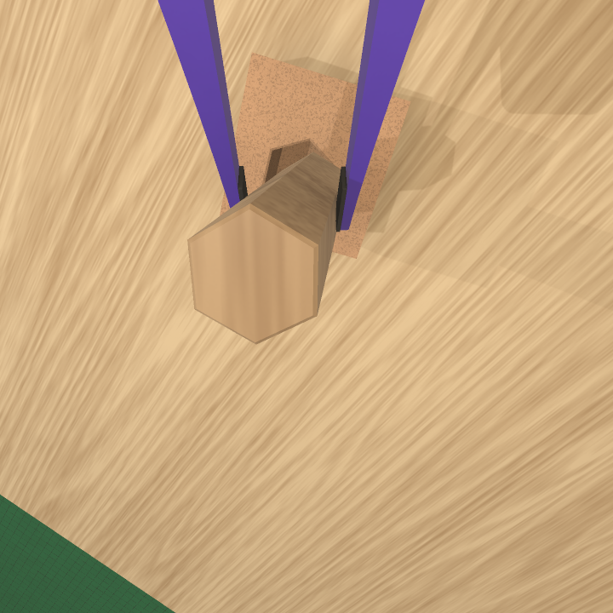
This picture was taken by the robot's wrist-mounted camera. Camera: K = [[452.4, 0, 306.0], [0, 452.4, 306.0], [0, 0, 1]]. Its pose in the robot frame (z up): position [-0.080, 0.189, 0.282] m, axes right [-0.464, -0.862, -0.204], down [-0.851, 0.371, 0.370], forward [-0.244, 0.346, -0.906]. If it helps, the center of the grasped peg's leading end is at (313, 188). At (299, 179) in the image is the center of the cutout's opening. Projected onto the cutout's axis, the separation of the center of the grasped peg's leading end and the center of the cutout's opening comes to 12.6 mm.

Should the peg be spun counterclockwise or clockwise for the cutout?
Clockwise
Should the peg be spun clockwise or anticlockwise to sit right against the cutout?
clockwise
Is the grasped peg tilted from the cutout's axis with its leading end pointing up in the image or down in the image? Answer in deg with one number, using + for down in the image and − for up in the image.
1
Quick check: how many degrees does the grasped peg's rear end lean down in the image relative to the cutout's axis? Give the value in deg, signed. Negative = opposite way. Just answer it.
-1
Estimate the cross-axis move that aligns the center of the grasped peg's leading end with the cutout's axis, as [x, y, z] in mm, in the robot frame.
[5.2, 5.7, 1.1]
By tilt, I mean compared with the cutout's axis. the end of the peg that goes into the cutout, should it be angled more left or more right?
left
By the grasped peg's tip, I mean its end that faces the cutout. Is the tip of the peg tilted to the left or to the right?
The tip is tilted to the right.
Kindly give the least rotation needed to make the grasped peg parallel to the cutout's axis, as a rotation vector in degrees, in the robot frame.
[2, -2, 0]
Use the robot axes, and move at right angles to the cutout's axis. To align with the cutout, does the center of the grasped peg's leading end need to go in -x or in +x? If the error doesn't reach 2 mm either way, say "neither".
+x
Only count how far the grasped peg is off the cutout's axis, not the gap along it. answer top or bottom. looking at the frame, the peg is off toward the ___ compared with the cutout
bottom
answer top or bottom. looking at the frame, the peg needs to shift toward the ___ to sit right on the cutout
top
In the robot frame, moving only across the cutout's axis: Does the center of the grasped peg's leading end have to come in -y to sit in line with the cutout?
no
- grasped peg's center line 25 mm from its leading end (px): (306, 197)
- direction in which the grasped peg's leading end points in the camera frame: [0.12, -0.40, 0.91]
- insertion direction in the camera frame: [0.07, -0.41, 0.91]
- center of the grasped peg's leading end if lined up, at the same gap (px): (296, 183)
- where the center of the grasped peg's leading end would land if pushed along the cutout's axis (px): (314, 183)
